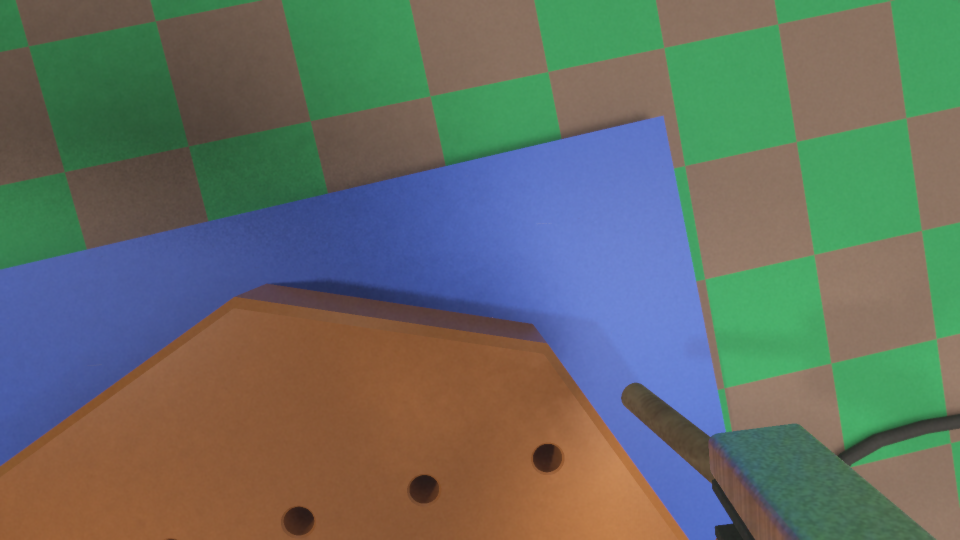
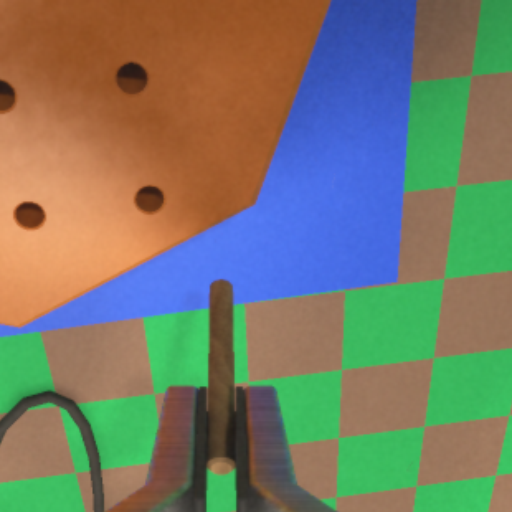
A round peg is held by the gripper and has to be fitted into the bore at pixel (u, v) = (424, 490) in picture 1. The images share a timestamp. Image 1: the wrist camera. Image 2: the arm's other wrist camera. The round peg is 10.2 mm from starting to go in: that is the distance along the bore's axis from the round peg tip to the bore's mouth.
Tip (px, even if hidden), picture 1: (632, 394)
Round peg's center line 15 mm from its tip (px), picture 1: (676, 431)
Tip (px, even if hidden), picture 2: (221, 286)
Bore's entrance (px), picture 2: (132, 79)
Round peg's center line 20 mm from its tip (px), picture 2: (221, 354)
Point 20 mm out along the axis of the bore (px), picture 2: (137, 121)
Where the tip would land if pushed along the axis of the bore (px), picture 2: (215, 261)
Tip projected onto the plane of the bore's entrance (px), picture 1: (616, 379)

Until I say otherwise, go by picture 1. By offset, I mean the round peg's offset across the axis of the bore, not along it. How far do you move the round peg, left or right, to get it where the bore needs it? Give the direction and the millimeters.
42.9 mm left

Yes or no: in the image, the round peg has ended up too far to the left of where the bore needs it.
No

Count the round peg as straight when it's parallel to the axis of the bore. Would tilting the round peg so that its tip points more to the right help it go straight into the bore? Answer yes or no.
yes

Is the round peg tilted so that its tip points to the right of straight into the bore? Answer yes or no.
no

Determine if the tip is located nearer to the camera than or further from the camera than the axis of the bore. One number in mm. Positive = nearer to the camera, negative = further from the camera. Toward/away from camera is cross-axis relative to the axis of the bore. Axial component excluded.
8.9

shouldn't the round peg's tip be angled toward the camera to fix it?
no

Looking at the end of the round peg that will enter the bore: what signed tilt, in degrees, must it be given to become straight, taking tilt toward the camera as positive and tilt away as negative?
-9°

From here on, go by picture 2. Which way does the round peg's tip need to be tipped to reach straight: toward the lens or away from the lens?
Away from the lens, by 8°.
